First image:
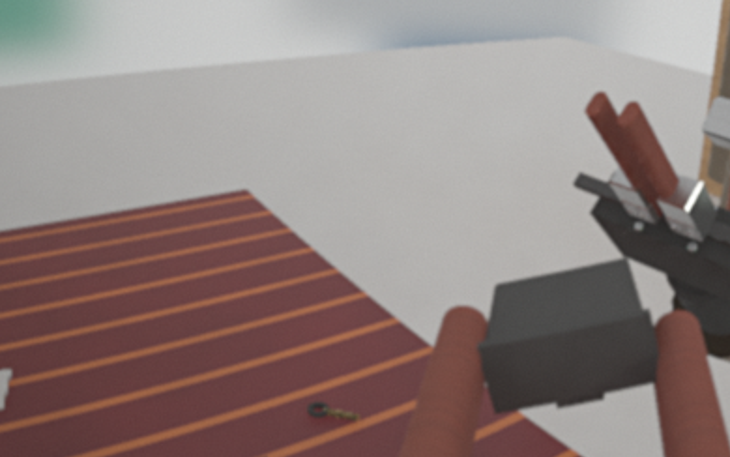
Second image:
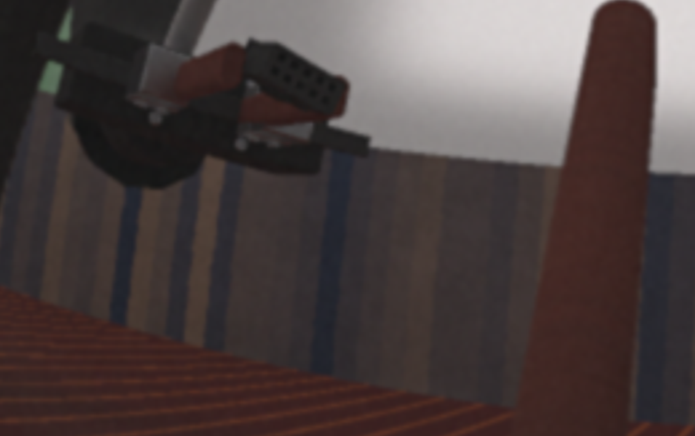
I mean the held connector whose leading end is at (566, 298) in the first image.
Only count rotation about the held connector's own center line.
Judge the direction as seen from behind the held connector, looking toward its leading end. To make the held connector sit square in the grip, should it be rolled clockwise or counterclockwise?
Clockwise
